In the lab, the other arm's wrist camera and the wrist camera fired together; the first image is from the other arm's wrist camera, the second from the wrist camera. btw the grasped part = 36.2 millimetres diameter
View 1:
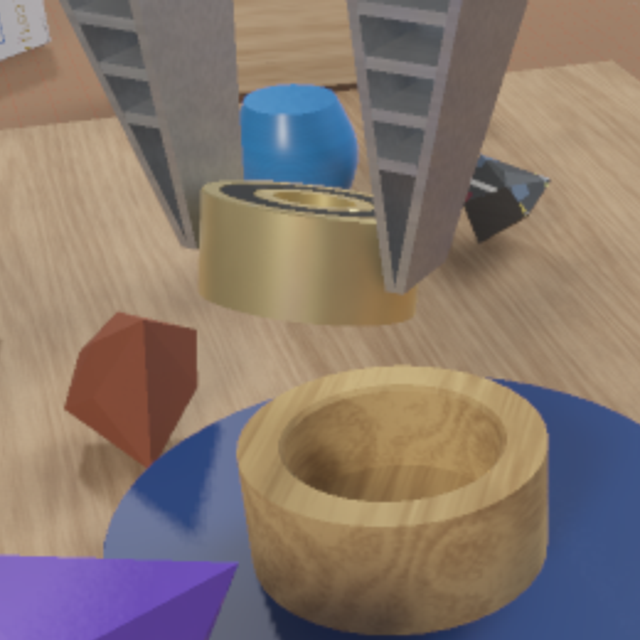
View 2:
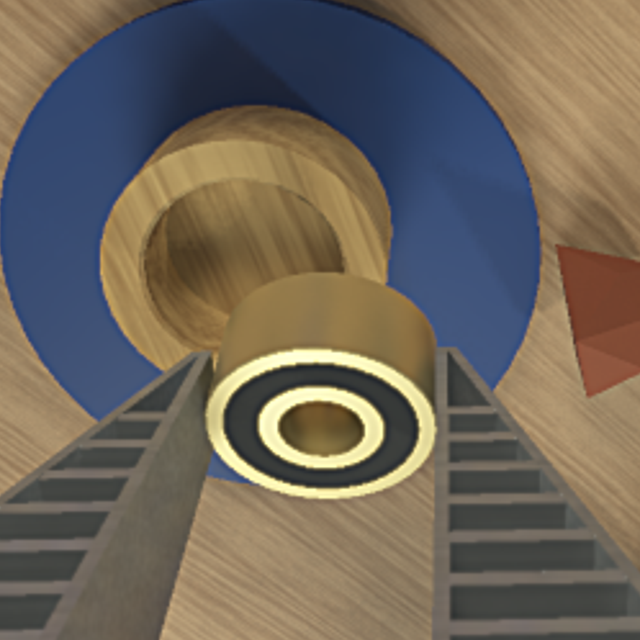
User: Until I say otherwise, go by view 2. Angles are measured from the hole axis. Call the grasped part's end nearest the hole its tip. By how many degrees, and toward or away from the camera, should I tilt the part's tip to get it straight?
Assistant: 16 degrees, away from the camera.

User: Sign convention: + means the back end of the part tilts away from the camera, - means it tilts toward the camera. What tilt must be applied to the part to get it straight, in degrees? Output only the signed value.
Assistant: -16

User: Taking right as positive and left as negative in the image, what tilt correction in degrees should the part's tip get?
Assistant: 5°
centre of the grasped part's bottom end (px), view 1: (308,300)
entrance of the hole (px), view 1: (393,439)
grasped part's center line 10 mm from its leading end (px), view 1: (312,239)
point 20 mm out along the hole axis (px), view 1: (385,332)
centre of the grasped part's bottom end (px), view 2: (330,351)
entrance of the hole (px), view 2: (243,275)
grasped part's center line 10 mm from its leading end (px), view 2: (325,397)
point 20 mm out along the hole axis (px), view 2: (222,328)
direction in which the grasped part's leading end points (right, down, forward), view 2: [-0.01, -0.60, 0.80]
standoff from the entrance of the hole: 20 mm
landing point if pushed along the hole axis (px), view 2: (341,297)
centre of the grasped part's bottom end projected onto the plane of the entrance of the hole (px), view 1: (319,404)

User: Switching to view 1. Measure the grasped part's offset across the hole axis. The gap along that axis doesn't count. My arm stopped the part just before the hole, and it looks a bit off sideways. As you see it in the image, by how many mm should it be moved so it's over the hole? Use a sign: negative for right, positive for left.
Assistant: -12 mm

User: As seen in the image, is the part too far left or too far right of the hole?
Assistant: Too far left
